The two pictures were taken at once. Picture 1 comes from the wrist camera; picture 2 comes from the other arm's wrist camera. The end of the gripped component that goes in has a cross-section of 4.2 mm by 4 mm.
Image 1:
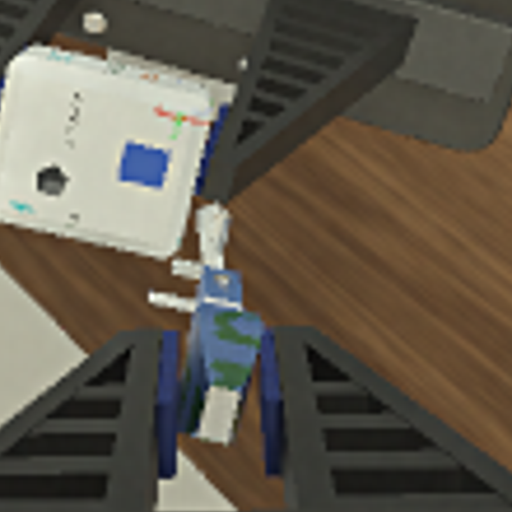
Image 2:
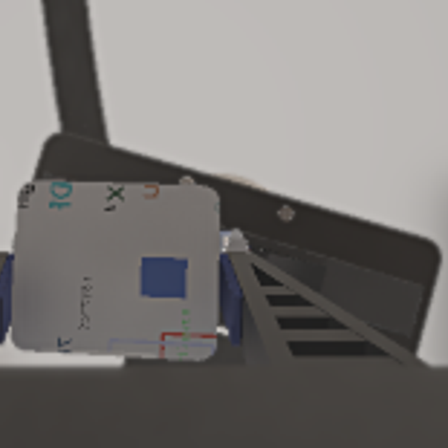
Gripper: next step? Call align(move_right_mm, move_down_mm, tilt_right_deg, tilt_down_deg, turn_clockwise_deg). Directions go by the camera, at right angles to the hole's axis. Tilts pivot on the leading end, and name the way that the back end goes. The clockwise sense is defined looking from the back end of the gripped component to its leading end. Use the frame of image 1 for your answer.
align(-23.4, -5.1, 0, 0, 1)
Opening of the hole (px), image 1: (51,181)
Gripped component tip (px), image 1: (211,217)
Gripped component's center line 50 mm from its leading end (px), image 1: (215,327)
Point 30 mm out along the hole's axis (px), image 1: (23,232)
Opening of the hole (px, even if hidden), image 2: (94,240)
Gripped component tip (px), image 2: (237,248)
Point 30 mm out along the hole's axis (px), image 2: (114,245)
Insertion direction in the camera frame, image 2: [-0.10, -0.15, -0.98]

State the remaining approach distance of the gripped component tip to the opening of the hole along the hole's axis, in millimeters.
Can't tell exactly at this size: probably 0 to 12 mm. A closer look would help.
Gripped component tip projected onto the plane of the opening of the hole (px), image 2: (237,248)
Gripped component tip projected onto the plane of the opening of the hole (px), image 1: (211,215)

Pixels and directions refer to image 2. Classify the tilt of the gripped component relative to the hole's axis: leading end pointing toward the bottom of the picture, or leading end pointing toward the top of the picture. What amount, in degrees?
0 deg

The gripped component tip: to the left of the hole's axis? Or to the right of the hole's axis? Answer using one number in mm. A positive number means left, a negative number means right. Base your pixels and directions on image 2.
-23.9

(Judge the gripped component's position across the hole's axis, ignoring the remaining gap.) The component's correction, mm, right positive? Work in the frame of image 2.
-23.9 mm
